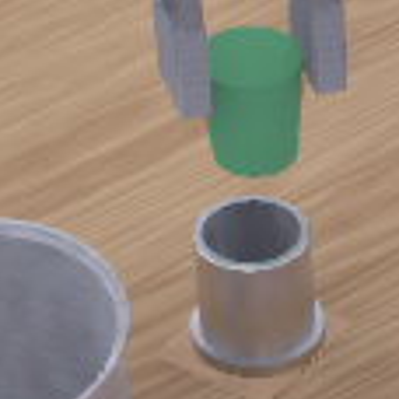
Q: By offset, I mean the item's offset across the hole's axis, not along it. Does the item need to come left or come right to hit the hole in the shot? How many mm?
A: Left, 2.0 mm

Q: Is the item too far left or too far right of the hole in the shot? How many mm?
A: Right, 2.0 mm

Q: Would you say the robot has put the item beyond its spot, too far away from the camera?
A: Yes
